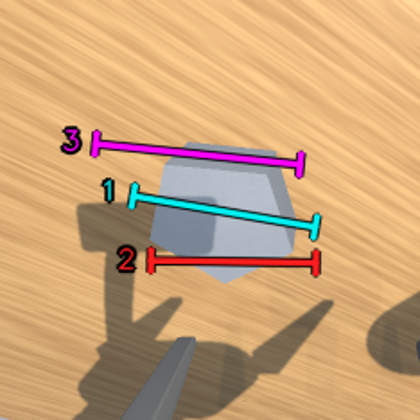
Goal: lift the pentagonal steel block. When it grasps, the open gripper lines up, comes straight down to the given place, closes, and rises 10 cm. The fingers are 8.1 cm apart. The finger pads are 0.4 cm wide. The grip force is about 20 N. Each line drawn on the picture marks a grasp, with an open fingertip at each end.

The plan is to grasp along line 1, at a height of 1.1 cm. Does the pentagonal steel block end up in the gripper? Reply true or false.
true
